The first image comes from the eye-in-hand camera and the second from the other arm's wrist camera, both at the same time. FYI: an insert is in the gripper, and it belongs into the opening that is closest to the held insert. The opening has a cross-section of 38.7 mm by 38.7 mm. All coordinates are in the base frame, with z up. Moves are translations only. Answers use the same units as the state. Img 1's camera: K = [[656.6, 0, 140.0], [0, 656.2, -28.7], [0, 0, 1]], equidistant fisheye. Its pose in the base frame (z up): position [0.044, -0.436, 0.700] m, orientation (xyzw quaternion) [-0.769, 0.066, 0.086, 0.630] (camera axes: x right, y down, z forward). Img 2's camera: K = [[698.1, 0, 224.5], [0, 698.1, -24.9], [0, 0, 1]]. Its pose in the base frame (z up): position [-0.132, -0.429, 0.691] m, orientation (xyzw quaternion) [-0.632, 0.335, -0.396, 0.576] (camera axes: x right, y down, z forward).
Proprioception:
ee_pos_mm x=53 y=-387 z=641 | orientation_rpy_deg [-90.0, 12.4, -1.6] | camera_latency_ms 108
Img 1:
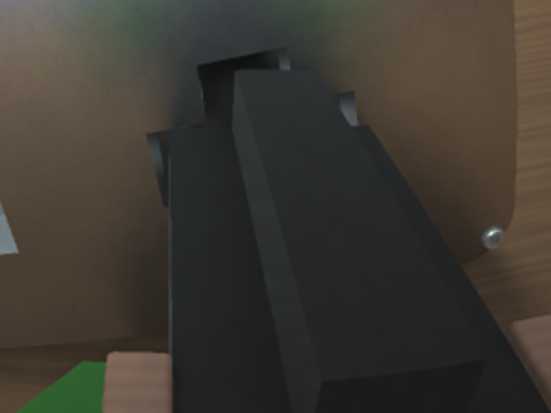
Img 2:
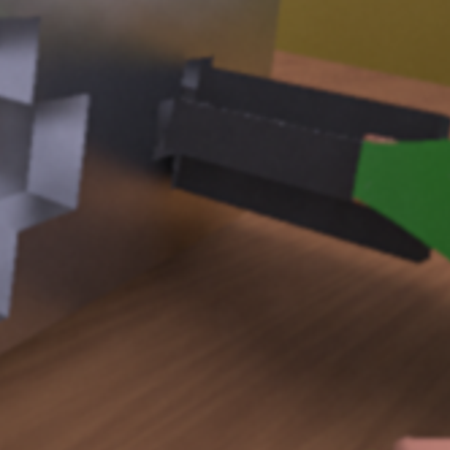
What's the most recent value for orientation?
[-90.0, 12.4, -1.6]
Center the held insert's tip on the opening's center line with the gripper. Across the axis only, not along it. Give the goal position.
x=51 y=-387 z=643
